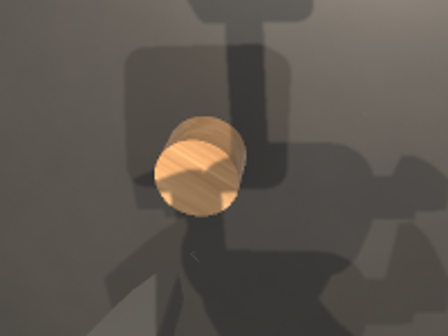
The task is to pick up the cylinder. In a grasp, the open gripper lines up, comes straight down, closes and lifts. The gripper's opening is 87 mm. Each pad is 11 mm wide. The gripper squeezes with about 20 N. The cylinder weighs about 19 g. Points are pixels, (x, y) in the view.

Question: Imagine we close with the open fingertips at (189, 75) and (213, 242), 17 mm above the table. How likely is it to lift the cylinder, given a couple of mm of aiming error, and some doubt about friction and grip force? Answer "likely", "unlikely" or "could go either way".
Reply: likely
